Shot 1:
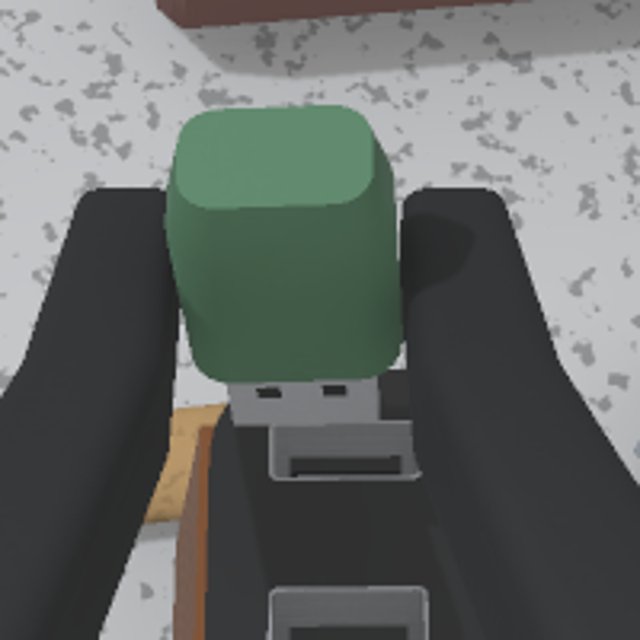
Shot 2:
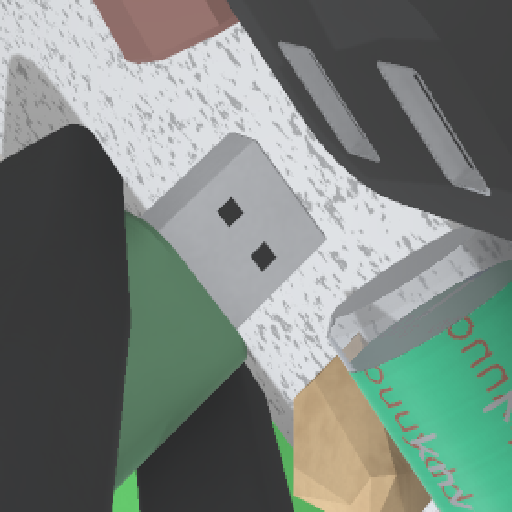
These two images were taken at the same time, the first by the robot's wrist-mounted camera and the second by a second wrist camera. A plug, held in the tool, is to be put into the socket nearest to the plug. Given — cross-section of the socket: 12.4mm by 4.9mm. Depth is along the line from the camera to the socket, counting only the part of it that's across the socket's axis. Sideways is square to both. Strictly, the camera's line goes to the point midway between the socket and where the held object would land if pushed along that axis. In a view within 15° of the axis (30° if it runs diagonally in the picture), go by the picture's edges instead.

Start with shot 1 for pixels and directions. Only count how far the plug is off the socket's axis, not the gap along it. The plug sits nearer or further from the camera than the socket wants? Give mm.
Further, 0.8 mm.
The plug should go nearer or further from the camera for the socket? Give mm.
Nearer, 0.8 mm.
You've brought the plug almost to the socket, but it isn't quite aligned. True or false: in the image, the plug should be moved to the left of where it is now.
False
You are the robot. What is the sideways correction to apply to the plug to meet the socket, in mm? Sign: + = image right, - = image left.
+3.1 mm
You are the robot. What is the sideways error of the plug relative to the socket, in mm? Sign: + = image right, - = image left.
-3.1 mm
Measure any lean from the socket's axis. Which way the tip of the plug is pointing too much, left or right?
It points too much to the right.
